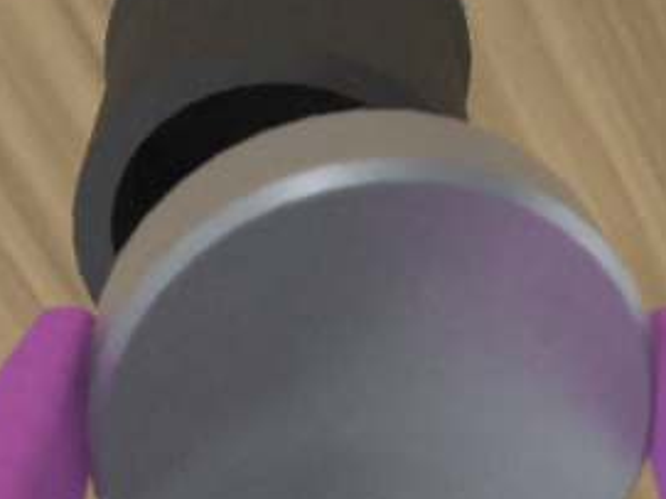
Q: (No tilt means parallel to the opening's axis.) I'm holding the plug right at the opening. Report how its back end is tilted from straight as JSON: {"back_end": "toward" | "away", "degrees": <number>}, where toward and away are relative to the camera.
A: {"back_end": "toward", "degrees": 3.6}

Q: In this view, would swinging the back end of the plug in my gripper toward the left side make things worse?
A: No

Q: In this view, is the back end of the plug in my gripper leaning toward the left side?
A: No

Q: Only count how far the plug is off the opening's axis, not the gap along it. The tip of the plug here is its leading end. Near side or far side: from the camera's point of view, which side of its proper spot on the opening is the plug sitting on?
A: Near side

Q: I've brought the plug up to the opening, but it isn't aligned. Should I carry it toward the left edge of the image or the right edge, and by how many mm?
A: The left edge, 4 mm
